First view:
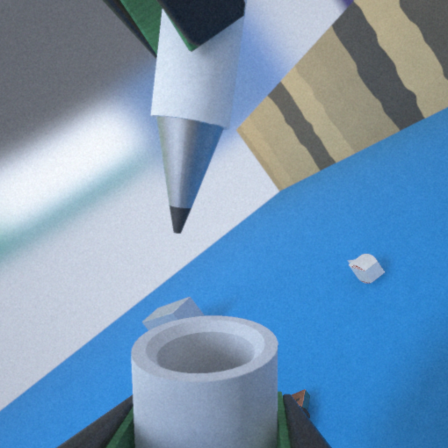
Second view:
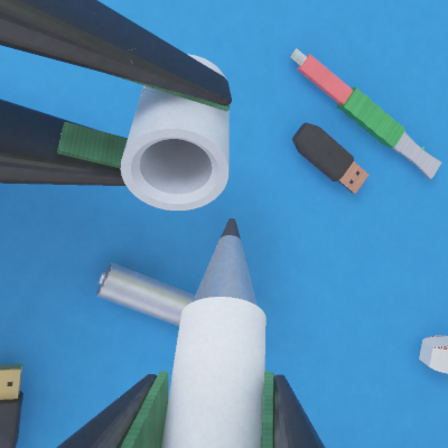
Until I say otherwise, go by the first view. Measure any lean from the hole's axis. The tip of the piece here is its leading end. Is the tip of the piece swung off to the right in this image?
No.

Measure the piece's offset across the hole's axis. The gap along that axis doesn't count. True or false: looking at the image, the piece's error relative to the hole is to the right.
False

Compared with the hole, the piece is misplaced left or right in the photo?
Left

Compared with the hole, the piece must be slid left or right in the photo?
Right

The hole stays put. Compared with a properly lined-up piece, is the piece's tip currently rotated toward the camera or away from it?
The tip is rotated 2° away from the camera.

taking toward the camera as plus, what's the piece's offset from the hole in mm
-14.3 mm

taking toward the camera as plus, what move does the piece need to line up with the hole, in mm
+14.3 mm

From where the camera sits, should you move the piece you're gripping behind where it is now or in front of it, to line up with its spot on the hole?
In front
